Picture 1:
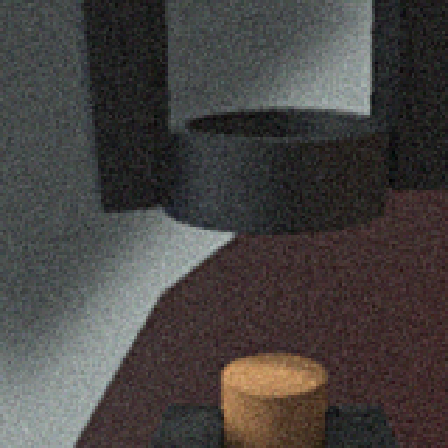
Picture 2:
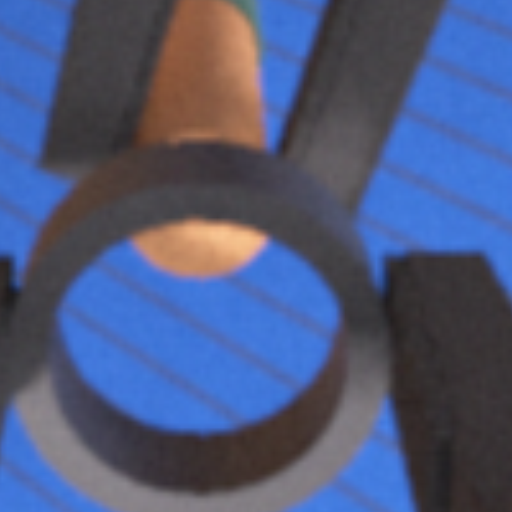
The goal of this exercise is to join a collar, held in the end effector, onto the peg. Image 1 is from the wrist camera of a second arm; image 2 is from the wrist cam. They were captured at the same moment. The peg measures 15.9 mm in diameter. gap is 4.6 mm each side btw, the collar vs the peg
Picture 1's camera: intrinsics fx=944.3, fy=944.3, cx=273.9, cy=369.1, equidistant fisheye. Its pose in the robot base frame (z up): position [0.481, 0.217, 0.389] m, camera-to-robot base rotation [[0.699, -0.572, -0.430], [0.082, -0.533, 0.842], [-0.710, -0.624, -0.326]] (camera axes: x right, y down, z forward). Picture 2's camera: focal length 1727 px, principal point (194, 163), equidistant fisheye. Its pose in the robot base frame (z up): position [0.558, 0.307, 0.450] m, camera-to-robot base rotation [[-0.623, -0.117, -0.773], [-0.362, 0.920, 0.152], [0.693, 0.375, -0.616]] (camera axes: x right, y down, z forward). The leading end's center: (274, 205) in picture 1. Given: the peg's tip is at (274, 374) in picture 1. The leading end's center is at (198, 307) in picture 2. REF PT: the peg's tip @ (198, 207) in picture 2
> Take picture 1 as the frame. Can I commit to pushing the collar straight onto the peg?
Yes. It's lined up and straight, so guide it straight on.
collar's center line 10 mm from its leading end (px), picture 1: (274, 136)
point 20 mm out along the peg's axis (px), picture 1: (274, 247)
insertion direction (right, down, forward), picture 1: [0.00, 0.91, 0.40]
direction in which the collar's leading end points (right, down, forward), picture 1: [0.00, 0.91, 0.40]
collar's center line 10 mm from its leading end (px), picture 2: (199, 354)
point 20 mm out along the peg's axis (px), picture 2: (198, 280)
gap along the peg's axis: 26.3 mm
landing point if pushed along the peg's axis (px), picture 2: (198, 207)
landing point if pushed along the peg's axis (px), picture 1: (274, 374)
